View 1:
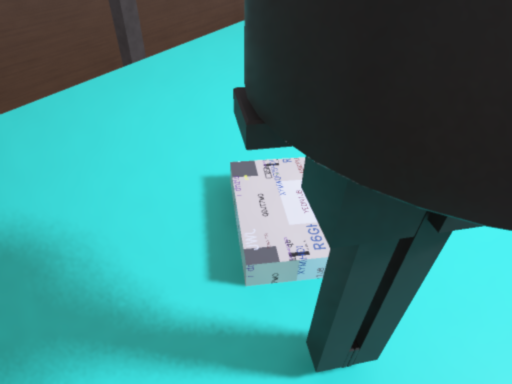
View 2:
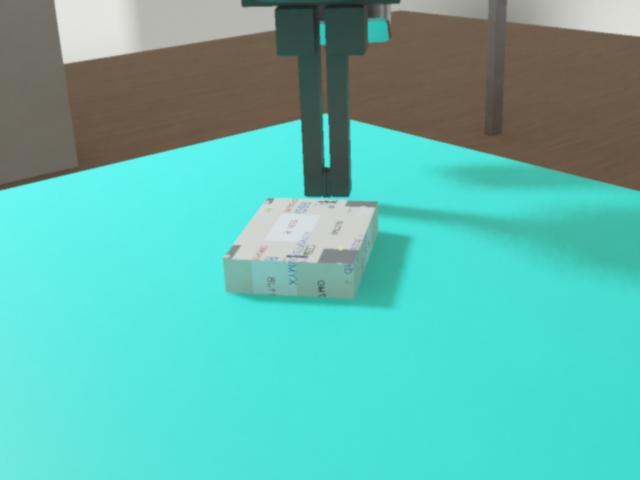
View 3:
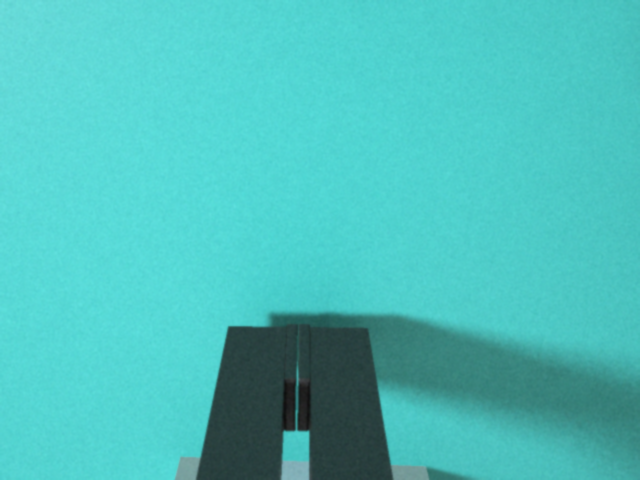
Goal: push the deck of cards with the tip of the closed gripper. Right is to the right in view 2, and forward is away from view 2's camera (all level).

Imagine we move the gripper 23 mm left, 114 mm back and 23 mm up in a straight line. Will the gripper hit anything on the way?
Yes
